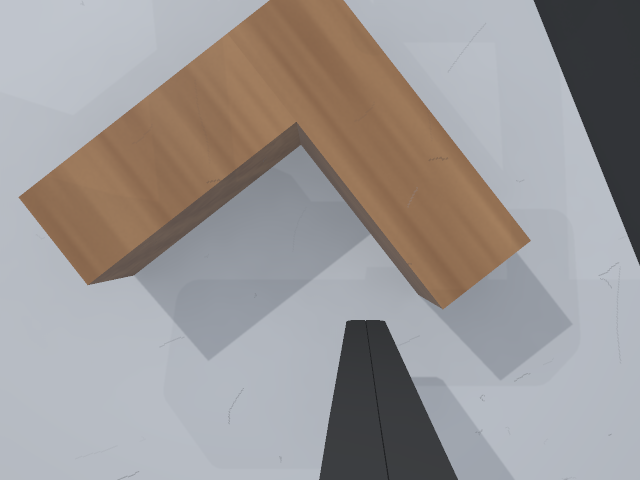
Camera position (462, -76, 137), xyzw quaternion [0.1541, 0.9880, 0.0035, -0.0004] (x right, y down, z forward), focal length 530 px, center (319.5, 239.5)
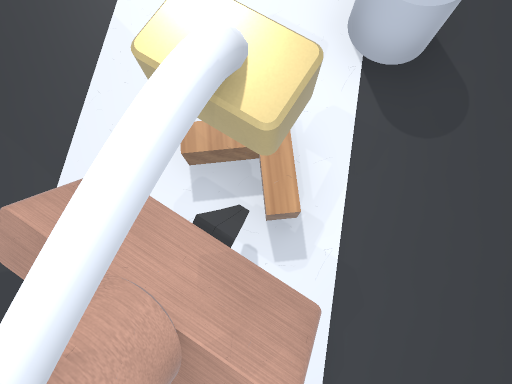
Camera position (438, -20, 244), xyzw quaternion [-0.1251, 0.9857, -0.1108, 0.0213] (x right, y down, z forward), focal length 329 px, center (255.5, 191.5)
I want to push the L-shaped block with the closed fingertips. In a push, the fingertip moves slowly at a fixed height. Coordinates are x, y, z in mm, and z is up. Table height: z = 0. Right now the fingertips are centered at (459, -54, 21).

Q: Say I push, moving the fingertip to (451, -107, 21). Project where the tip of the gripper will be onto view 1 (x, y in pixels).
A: (325, 83)

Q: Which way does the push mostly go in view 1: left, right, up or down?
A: up

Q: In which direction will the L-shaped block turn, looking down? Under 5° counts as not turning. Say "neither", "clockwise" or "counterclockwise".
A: counterclockwise
